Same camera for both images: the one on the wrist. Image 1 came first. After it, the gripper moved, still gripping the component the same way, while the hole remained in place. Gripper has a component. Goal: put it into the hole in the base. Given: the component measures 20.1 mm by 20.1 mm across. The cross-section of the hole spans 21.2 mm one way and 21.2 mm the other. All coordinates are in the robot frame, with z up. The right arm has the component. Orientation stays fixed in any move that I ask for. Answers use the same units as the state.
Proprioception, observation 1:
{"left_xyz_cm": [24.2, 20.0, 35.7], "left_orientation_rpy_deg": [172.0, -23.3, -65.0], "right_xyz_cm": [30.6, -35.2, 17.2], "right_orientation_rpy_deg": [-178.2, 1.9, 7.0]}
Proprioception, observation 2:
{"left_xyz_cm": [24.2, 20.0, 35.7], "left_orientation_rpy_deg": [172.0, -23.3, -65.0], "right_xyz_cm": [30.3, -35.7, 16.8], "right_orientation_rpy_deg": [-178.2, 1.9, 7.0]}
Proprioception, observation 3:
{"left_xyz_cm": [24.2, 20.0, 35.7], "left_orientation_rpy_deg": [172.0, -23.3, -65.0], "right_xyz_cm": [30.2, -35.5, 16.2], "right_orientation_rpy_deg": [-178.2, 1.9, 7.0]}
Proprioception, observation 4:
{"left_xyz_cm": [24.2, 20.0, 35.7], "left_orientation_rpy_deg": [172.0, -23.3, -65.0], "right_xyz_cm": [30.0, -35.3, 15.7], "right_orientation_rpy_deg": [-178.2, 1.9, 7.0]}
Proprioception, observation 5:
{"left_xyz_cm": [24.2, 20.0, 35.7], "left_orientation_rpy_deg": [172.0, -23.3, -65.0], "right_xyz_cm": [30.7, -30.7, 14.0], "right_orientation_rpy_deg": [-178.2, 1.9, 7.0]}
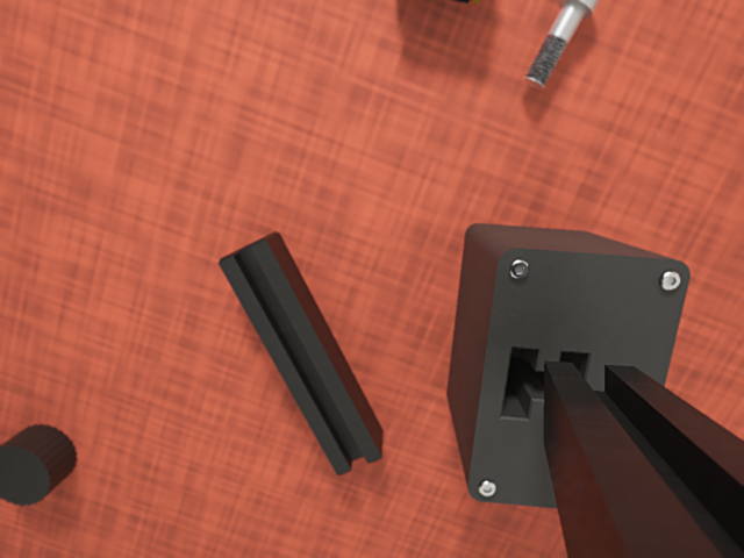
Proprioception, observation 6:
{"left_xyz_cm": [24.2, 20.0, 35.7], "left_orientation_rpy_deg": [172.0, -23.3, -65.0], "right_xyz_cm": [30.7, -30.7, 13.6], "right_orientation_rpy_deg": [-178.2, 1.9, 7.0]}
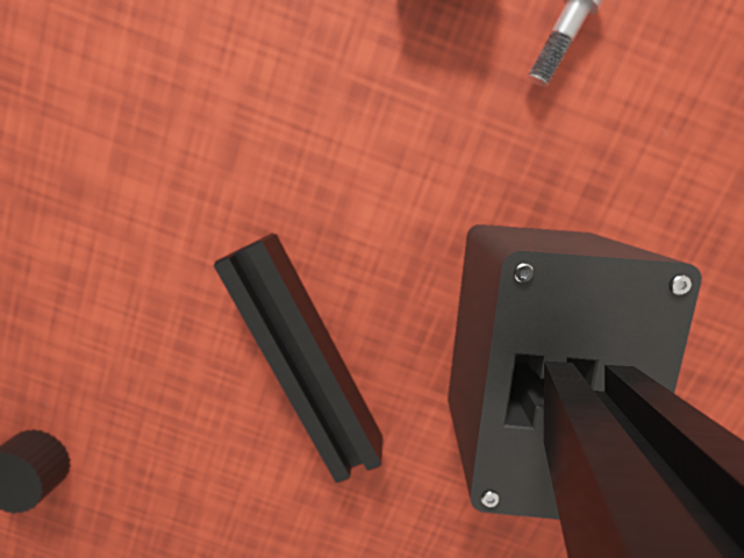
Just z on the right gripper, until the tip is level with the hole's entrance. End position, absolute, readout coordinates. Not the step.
[30.7, -30.7, 12.5]
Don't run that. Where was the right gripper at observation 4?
[30.0, -35.3, 15.7]
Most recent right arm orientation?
[-178.2, 1.9, 7.0]
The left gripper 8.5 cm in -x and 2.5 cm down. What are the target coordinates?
[15.7, 20.0, 33.2]
